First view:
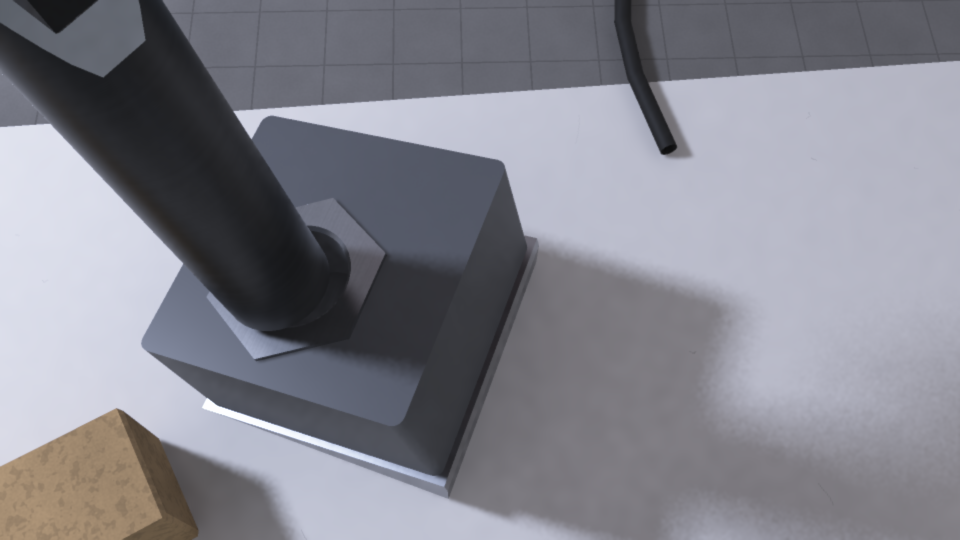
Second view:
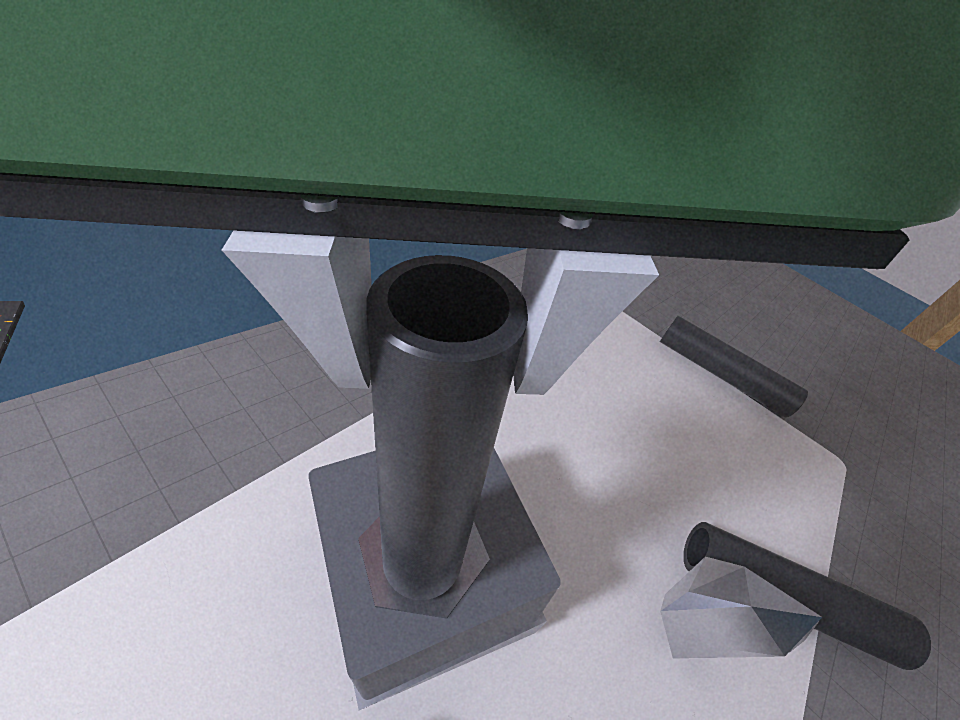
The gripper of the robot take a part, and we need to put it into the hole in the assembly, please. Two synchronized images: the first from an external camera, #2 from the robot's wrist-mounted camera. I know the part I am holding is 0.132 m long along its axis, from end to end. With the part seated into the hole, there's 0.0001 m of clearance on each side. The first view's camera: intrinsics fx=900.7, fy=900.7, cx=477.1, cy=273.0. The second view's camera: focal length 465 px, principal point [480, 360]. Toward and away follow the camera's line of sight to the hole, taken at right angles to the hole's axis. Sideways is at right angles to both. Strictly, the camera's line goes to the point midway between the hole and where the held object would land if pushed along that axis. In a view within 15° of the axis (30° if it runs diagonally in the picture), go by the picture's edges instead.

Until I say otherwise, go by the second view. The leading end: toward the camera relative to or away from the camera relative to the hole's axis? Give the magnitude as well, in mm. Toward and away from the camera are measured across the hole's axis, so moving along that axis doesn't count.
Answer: Toward, 5.2 mm
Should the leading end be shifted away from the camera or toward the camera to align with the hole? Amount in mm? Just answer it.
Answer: Away, 5.2 mm
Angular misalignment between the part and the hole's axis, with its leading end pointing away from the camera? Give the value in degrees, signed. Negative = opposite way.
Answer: 0
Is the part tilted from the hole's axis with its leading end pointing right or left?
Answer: Left
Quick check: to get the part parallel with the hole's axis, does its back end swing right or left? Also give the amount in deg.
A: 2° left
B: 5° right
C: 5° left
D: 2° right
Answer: A
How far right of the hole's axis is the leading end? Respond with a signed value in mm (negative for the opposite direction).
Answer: -0.3
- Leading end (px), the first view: [276, 280]
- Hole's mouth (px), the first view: [295, 275]
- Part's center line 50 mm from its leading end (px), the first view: [203, 187]
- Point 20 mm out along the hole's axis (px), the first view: [268, 241]
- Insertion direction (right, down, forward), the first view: [0.19, 0.47, 0.87]
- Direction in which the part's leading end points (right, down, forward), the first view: [0.15, 0.45, 0.88]
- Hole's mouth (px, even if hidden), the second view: [423, 548]
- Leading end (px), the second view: [422, 557]
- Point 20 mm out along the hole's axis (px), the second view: [424, 528]
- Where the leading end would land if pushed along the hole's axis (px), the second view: [422, 561]
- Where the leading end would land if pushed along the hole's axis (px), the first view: [282, 287]
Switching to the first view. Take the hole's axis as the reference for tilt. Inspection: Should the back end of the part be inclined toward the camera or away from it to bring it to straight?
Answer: The back end should be inclined 2° away from the camera.
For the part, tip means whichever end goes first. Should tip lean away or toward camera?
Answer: toward
